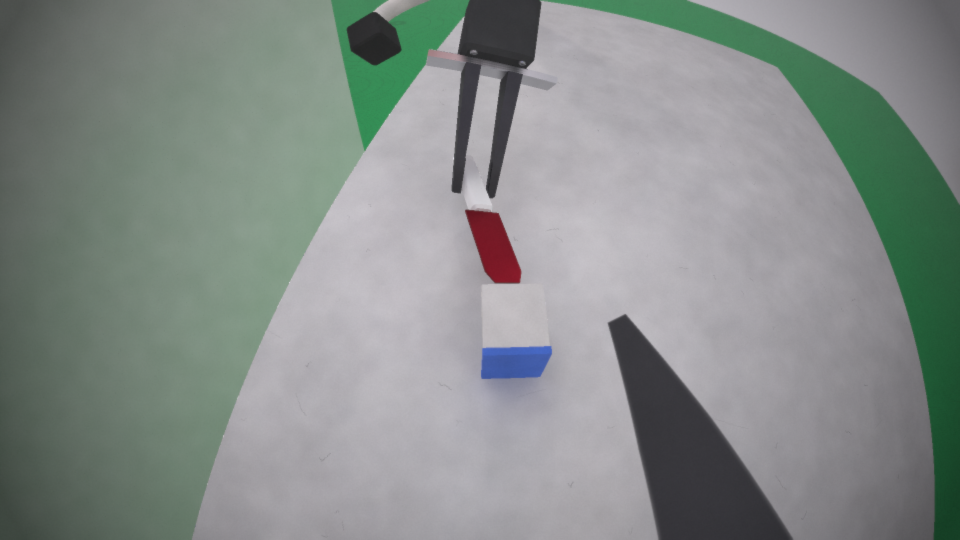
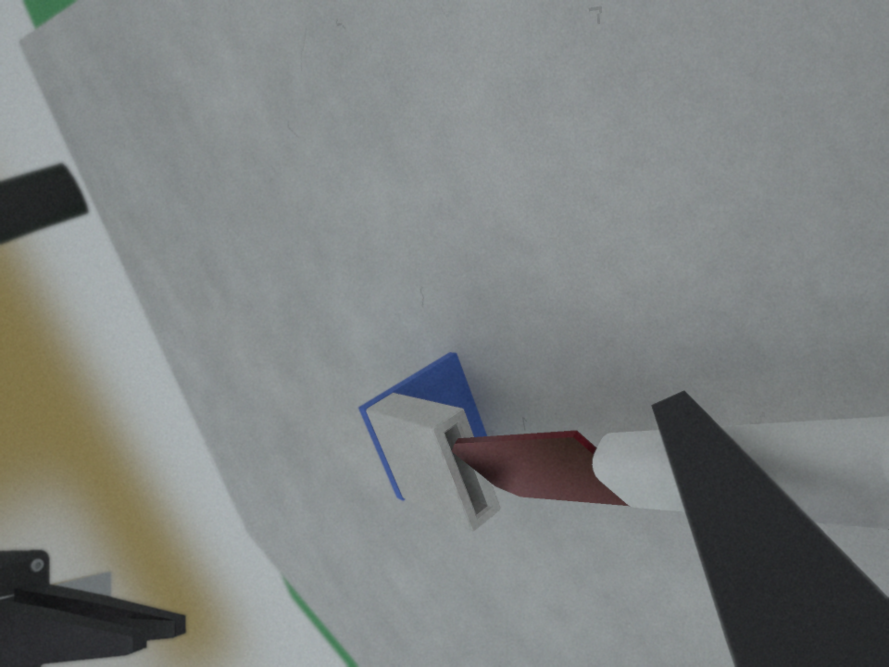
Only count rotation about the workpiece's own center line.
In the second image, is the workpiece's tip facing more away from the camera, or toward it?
away
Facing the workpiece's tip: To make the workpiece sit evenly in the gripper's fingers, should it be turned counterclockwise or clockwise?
counterclockwise
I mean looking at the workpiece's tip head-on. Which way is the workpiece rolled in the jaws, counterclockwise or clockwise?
clockwise
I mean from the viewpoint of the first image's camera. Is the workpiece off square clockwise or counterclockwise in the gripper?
clockwise
